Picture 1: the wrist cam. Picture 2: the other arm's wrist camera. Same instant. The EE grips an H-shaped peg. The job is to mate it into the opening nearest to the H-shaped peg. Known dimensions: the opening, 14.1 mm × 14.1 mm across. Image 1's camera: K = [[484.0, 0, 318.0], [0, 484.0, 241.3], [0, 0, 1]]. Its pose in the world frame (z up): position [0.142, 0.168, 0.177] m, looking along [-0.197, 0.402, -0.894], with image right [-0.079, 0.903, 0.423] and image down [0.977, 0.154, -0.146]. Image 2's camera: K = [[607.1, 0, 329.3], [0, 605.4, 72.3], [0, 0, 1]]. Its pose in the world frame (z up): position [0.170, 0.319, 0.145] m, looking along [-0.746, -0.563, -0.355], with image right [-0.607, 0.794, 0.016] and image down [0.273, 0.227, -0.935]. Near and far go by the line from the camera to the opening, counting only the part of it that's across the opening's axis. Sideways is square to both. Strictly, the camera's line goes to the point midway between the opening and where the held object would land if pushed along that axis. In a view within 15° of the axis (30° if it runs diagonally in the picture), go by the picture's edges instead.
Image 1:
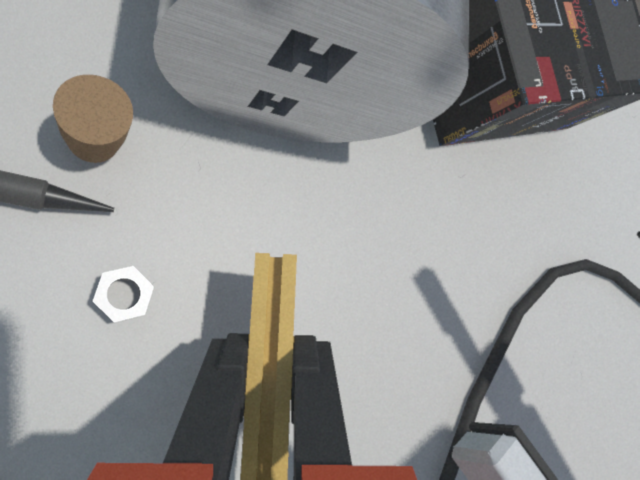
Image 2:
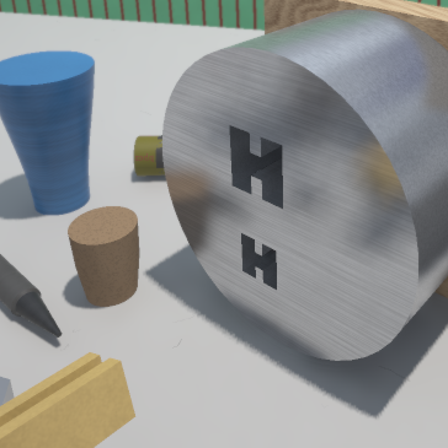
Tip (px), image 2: [112, 383]
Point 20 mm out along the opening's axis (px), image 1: [267, 158]
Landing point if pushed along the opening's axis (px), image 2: [272, 261]
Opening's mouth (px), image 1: [272, 103]

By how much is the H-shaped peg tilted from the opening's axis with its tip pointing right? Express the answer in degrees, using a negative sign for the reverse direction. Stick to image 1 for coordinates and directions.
-2

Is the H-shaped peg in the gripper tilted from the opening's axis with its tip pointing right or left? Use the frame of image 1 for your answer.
Left
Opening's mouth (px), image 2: [258, 261]
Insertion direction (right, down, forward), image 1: [0.07, -0.98, 0.19]
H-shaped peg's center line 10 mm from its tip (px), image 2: [70, 411]
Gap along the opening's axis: 53.8 mm
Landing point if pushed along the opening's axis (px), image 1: [290, 105]
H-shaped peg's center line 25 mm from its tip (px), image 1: [272, 336]

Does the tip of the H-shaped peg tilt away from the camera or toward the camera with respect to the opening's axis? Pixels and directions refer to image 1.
Away
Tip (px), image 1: [276, 258]

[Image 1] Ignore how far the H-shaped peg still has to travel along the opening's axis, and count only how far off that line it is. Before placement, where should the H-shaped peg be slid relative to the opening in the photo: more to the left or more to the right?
It should be slid more to the left.

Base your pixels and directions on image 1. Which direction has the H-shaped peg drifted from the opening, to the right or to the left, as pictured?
It has drifted to the right.

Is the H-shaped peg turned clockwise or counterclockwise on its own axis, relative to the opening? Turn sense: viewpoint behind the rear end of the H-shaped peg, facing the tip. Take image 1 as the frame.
Counterclockwise

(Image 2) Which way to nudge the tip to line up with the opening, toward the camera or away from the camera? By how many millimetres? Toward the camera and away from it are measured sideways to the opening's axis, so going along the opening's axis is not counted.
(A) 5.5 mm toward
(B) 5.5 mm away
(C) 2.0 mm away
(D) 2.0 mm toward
B

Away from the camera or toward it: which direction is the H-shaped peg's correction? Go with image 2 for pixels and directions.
Away from the camera.

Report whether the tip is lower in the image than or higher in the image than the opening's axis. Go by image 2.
Lower
